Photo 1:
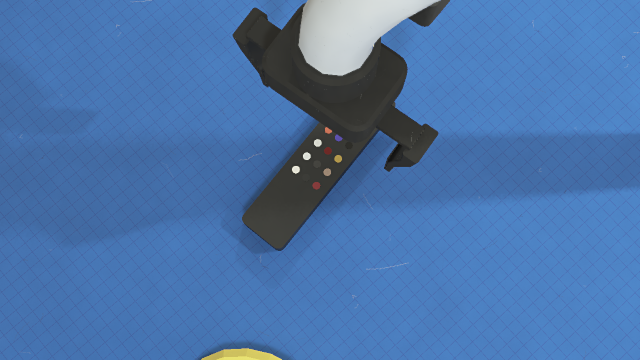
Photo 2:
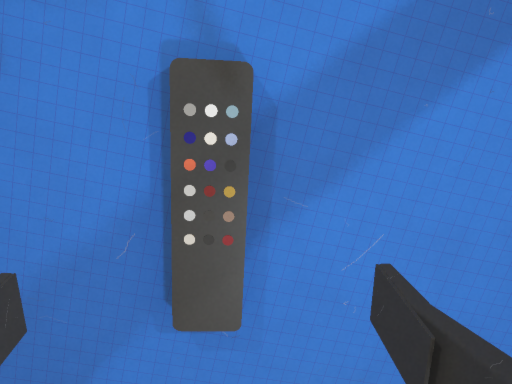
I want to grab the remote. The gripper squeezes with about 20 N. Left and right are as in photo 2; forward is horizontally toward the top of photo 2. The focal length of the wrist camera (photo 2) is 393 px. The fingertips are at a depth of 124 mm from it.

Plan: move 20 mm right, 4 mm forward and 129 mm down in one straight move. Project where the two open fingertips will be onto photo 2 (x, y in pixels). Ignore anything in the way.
(159, 179) and (334, 177)

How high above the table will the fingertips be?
9 mm

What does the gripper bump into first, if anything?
Nothing

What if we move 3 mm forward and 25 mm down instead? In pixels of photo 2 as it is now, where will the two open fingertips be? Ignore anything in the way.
(55, 257) and (350, 251)

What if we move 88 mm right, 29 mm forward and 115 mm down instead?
(271, 142) and (454, 141)

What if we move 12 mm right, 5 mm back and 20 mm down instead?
(86, 282) and (384, 274)

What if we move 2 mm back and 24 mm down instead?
(55, 272) and (350, 265)
